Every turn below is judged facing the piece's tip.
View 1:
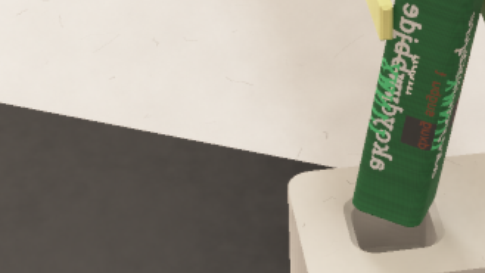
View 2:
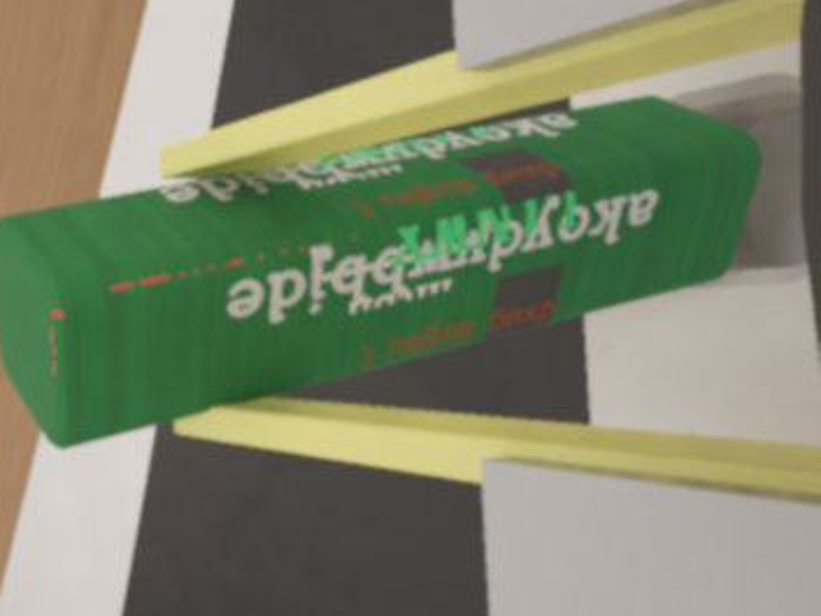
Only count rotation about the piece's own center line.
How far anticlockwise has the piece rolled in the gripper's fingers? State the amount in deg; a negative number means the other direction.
29
